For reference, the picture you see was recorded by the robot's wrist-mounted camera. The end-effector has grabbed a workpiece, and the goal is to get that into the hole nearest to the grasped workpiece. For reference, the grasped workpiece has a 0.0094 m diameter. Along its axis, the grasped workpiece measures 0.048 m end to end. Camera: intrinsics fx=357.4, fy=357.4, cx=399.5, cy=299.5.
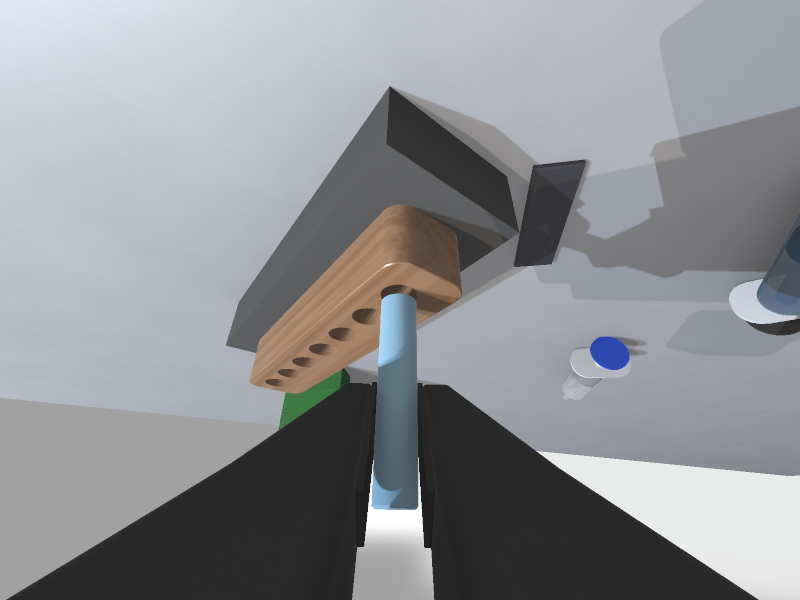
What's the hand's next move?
It's lined up and straight, so guide it straight in.
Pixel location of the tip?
(398, 301)
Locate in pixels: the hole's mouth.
(399, 295)
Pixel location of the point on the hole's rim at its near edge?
(399, 284)
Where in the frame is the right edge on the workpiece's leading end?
(414, 301)
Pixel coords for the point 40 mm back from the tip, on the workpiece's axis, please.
(395, 462)
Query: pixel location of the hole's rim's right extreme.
(417, 295)
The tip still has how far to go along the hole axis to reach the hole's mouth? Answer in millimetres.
1.9 mm
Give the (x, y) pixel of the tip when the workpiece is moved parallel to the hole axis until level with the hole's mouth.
(399, 295)
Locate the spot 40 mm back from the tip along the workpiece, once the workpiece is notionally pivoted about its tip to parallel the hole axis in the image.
(395, 462)
